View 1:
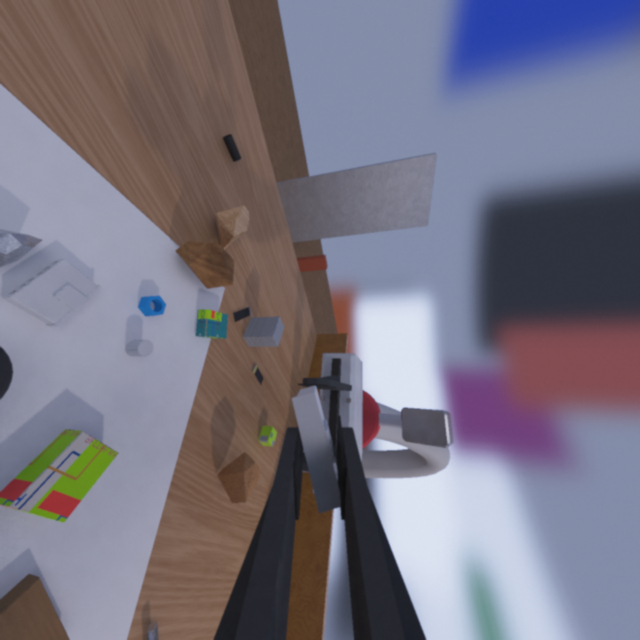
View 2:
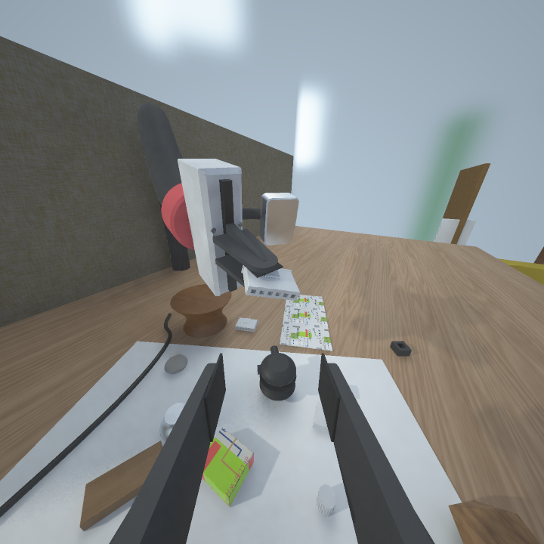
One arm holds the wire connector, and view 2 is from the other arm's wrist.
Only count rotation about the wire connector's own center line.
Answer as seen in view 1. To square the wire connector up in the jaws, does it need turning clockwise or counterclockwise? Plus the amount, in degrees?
15° clockwise

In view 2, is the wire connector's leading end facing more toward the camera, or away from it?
Toward
